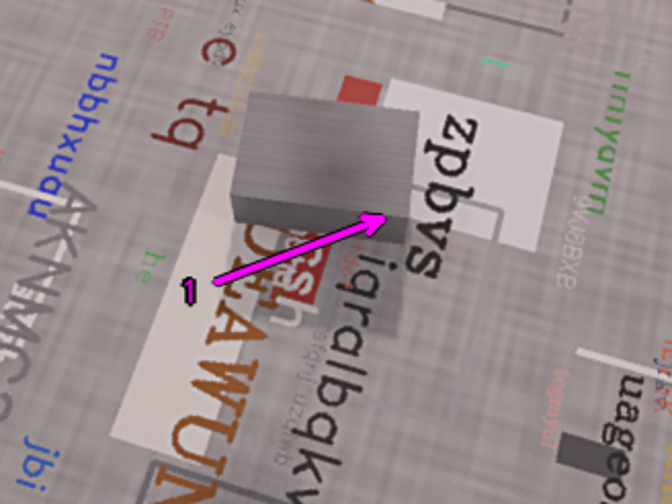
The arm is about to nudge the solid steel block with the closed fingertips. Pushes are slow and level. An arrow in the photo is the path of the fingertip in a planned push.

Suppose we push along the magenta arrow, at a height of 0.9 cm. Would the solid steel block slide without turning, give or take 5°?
No.
